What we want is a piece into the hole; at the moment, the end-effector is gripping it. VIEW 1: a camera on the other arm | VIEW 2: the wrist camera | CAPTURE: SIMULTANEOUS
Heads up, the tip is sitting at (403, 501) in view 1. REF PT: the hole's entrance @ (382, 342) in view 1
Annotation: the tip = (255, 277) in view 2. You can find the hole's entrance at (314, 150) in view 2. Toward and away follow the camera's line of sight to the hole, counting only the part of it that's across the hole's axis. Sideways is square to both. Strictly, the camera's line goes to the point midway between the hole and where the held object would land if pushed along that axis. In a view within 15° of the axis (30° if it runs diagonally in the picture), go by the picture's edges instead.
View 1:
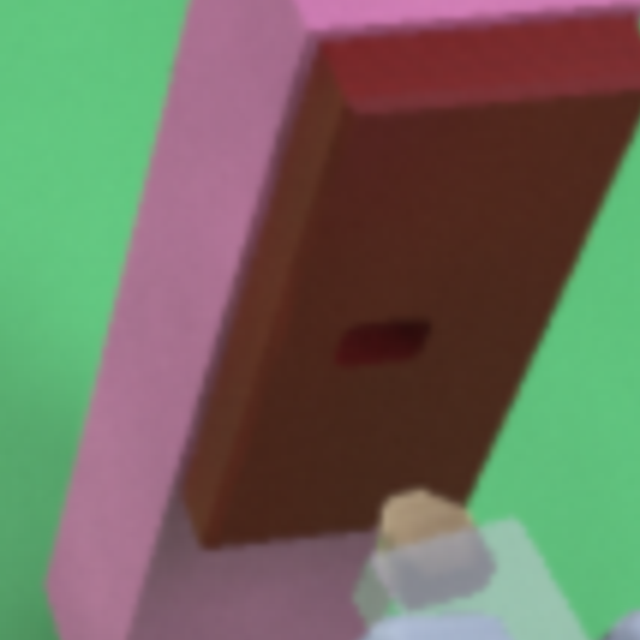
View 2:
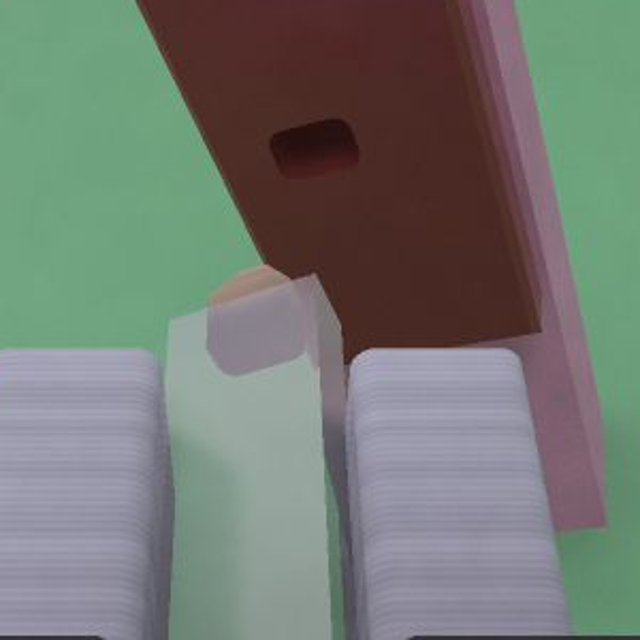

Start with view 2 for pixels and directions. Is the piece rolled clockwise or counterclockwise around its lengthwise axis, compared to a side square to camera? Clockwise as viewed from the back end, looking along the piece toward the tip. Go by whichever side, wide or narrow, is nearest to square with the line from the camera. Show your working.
Across its tip, its midline runs from (238, 283) to (272, 271)
Square to the camera, that would run from (236, 277) to (274, 277)
So it's rolled about 23° counterclockwise
So: counterclockwise
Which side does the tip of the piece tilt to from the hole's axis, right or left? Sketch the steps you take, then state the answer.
Tip at (255, 277)
30 mm back along its center line: (255, 557)
If it were straight, that would be at (198, 557)
The difference has a component of 55.4 px right
At about 13.61 px/mm, that's 55.4 / 13.61 = 4.1 mm
Its back end leans asin(4.1 / 30) = 8° that way, so its tip points left
So: left
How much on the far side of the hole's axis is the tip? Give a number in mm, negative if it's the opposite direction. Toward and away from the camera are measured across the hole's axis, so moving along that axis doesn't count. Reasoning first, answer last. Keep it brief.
View 2: tip at (255, 277), hole at (314, 150)
View 1: tip at (403, 501), hole at (382, 342)
Let g be the gap along the axis, d the offset away from view 2's camera, and s the offset to the right in view 2
s ≈ -3.2 mm
In view 2 it looks 11.5 mm out along the axis: 0.6 g + 0.8 d + 0.02 s = 11.5
In view 1 it looks -3.4 mm across the axis (right is positive): -0.83 d + 0.55 s = -3.4
Solving: g = 16.6 mm, d = 2.0 mm
So: 2.0
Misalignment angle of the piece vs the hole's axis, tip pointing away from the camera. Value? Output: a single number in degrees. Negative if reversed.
2
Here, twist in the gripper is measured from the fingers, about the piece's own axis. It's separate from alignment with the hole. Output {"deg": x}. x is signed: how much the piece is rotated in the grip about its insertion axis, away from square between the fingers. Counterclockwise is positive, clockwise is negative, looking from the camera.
{"deg": 23}
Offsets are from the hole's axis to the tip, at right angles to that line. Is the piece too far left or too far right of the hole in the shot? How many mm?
Left, 3.2 mm
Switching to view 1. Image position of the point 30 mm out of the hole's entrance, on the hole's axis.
(502, 628)
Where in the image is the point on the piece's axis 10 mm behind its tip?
(457, 600)
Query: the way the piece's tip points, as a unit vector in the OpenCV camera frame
[-0.32, -0.78, 0.54]
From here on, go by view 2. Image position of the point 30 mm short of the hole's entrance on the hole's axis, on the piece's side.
(273, 381)
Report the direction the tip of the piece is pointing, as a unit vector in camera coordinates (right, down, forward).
[0.00, -0.81, 0.59]
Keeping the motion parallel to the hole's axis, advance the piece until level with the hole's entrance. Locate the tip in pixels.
(279, 160)
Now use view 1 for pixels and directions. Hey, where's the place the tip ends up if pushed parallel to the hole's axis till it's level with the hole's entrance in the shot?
(341, 348)
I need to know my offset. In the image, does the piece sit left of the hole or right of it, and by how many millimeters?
Left of it, 3.4 mm
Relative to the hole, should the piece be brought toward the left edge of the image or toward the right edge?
It should be brought toward the right edge.
